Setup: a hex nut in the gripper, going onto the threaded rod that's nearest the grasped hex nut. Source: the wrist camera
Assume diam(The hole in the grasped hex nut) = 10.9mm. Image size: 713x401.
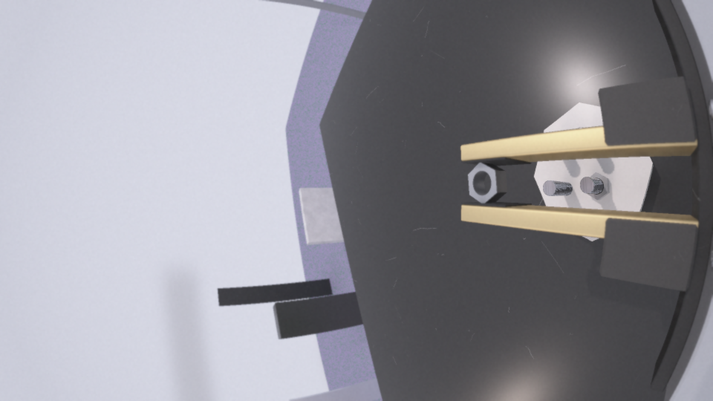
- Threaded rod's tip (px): [549, 188]
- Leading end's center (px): [493, 183]
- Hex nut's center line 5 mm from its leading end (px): [486, 183]
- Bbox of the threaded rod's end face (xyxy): [542, 180, 555, 195]
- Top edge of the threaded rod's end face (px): [549, 180]
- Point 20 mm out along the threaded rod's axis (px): [536, 187]
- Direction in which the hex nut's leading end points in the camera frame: [0.92, -0.04, 0.40]
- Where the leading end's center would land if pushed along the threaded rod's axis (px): [546, 185]
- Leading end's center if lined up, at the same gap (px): [496, 185]
